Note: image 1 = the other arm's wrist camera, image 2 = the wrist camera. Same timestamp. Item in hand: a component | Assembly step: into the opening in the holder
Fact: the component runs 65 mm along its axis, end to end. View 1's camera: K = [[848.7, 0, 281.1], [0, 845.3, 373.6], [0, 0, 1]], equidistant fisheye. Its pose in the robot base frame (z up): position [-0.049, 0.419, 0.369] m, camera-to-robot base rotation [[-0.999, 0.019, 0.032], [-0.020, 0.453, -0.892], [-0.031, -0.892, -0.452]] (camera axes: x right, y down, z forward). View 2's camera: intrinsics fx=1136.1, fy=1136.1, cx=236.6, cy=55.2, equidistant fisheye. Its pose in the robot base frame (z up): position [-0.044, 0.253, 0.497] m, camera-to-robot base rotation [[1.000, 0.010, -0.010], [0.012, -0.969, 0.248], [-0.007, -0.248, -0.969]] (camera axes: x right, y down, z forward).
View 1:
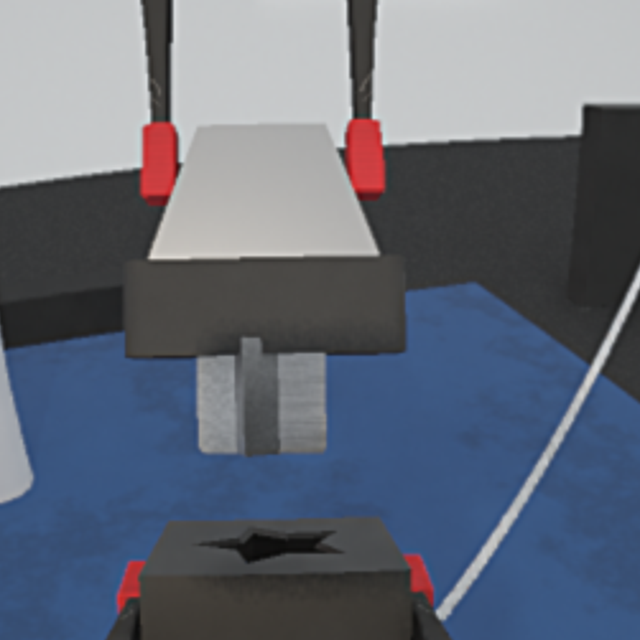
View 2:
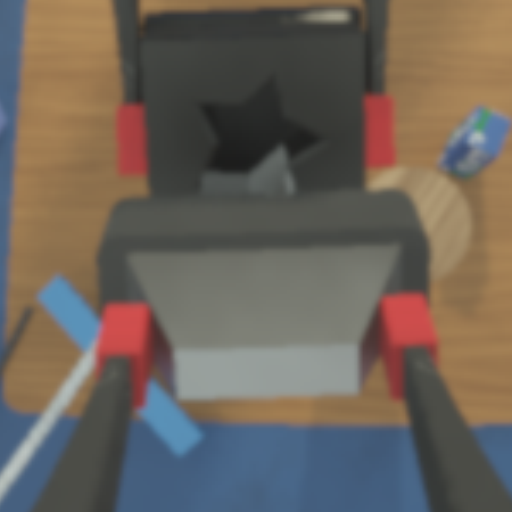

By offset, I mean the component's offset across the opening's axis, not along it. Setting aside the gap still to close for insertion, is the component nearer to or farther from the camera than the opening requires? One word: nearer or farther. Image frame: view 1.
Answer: farther
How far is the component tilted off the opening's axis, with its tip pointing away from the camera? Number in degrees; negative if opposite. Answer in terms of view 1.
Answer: -3
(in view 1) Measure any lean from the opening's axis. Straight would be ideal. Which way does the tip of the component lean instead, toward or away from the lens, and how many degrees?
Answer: Toward the lens, 3°
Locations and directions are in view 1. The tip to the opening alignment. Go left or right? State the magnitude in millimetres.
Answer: 0.8 mm right
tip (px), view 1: (268, 451)
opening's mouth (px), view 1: (274, 543)
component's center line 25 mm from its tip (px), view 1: (265, 324)
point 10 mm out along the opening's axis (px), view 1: (273, 491)
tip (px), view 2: (262, 207)
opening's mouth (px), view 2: (255, 143)
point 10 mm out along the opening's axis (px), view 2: (256, 156)
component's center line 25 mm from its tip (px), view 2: (263, 259)
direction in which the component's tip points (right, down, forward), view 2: [0.01, -0.23, 0.97]
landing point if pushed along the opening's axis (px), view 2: (261, 182)
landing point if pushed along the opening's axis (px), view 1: (269, 533)
